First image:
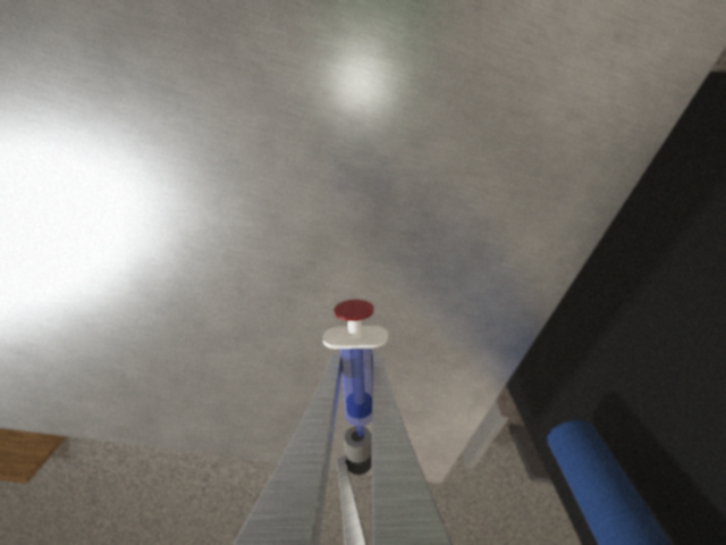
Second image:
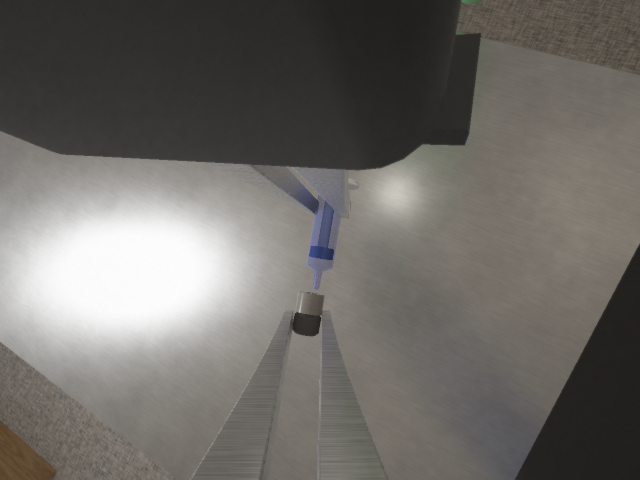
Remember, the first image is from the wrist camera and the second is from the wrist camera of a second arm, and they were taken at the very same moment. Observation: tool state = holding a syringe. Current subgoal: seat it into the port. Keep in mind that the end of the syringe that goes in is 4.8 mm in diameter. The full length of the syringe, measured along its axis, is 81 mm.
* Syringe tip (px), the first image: (361, 433)
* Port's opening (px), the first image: (357, 436)
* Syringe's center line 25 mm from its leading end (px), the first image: (359, 399)
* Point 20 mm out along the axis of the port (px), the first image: (356, 409)
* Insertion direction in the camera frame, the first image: [0.03, 0.91, 0.41]
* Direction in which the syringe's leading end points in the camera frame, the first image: [0.03, 0.91, 0.41]
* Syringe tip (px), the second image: (315, 289)
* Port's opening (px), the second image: (311, 292)
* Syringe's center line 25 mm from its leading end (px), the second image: (322, 247)
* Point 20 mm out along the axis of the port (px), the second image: (317, 259)
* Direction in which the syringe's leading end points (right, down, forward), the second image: [-0.16, 0.98, -0.10]
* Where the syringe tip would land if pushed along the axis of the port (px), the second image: (314, 293)
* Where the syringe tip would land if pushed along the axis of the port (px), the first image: (361, 436)
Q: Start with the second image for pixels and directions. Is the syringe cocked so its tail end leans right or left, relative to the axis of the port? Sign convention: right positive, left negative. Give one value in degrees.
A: 0.0
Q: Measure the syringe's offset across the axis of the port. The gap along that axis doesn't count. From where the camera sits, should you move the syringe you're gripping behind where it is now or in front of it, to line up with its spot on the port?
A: Behind
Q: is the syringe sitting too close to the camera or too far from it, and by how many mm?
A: too close to the camera, 1 mm
